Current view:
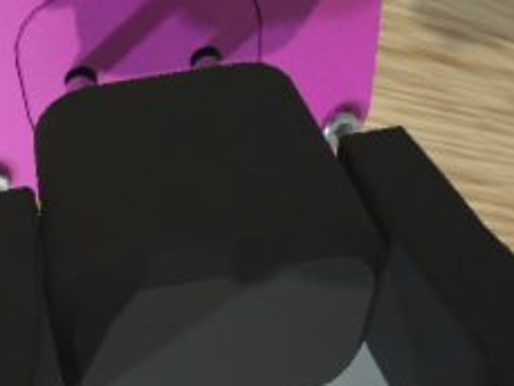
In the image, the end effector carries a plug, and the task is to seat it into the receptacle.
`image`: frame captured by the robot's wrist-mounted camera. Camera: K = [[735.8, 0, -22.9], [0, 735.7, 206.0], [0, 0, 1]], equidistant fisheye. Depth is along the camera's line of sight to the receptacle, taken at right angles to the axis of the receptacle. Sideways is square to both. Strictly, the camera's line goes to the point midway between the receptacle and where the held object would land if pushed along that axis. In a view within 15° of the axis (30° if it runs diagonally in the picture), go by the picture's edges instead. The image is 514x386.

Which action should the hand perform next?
It's lined up and straight, so push it straight in.
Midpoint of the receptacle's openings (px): (143, 70)
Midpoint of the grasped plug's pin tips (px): (143, 76)
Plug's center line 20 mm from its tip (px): (172, 162)
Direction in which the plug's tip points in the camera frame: [0.00, -0.67, 0.74]
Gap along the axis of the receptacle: 1.6 mm
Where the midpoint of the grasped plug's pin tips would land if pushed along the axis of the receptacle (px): (141, 71)
